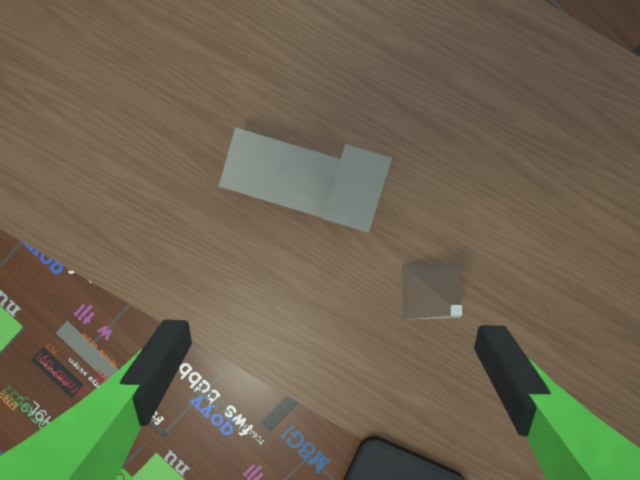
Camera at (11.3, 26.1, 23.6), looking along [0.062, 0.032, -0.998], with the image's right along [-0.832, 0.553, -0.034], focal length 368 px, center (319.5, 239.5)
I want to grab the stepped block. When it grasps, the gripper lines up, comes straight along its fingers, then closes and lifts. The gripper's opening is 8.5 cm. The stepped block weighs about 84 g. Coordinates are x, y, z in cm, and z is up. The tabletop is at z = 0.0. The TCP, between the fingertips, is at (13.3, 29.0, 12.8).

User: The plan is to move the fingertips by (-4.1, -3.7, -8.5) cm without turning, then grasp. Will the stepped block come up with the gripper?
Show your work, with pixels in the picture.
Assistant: Open fingertips: (277, 181) and (441, 182)
Their height above the table: 4.2 cm
Way in: clear.
The fingers overlap it by 2.4 cm from their tips.
Width at the pads: 2.6 cm
Once gripped, the pads press on it head-on.
Weight: about 84 g
Center of mass: (319, 184)
The pads can hold that.
Answer: Yes

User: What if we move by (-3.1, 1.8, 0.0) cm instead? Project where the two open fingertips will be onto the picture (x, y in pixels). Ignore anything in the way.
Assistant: (309, 326) and (600, 332)

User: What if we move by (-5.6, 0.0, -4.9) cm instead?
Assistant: (342, 225) and (545, 227)

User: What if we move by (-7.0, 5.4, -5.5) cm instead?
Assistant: (435, 309) and (630, 312)
